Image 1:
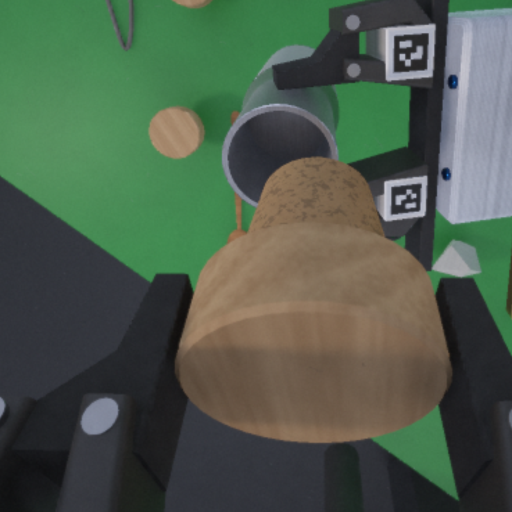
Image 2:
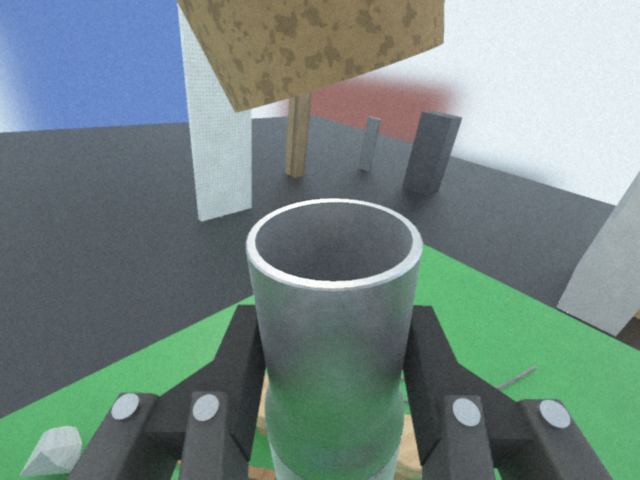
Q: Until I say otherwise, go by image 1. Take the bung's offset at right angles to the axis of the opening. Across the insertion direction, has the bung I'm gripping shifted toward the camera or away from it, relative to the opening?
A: It has shifted toward the camera.
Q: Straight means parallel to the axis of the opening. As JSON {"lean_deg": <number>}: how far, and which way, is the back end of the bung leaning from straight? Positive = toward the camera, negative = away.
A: {"lean_deg": -15}
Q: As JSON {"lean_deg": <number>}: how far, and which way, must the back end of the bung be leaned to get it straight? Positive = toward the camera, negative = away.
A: {"lean_deg": 15}
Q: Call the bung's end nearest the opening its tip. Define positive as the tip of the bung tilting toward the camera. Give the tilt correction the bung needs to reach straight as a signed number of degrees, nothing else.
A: -15
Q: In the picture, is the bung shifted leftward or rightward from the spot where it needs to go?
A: It's shifted rightward.
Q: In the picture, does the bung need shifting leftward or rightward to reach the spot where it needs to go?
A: It needs shifting leftward.
